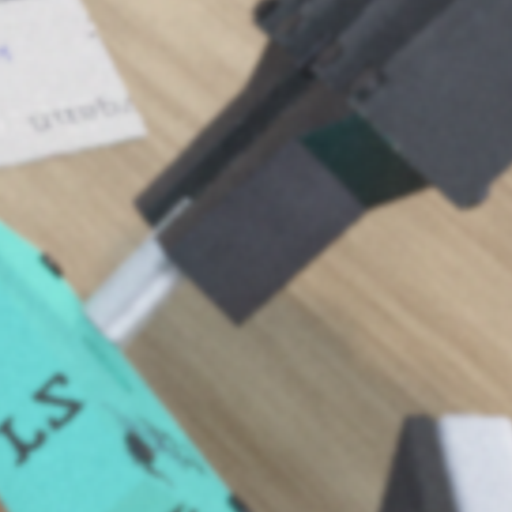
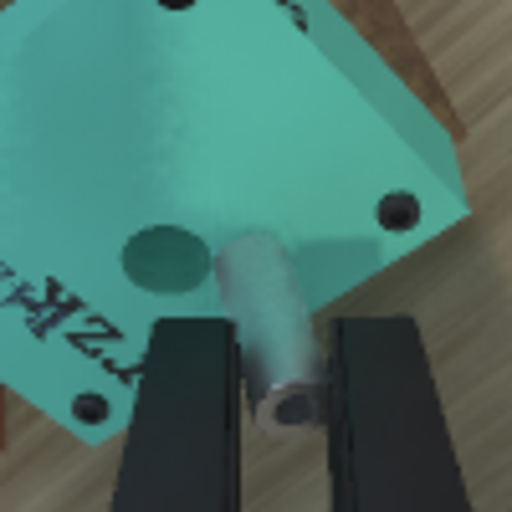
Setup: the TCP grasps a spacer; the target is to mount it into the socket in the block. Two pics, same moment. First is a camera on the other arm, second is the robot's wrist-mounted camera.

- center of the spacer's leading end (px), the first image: (100, 330)
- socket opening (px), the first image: (107, 364)
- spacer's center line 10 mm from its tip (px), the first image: (149, 278)
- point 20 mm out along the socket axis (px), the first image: (217, 263)
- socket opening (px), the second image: (166, 261)
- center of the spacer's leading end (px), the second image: (250, 264)
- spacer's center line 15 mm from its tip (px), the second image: (280, 361)
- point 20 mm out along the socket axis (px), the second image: (154, 394)
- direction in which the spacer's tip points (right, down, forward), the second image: [-0.19, -0.57, 0.80]
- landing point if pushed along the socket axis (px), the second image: (250, 256)
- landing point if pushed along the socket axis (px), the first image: (93, 336)
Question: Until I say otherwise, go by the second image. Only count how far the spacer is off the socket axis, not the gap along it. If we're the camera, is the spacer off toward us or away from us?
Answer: toward us
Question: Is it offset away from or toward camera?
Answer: Toward
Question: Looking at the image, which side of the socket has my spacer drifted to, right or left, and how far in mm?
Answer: Right, 9.1 mm
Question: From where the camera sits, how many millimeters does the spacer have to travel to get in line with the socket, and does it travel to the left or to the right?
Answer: 9.1 mm, to the left
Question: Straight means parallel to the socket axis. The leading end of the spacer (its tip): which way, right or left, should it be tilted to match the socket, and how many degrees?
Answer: Right, 11°
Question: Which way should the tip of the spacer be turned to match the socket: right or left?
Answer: Right
